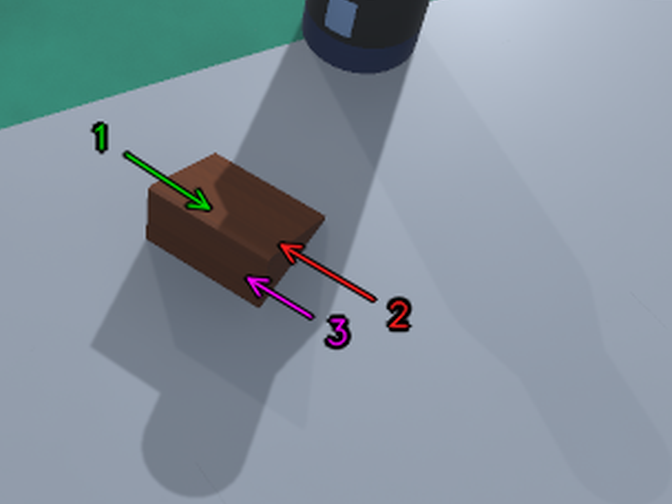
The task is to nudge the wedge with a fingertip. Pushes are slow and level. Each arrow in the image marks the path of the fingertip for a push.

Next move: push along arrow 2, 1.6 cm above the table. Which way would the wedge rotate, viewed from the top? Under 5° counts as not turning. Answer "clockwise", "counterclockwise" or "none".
none
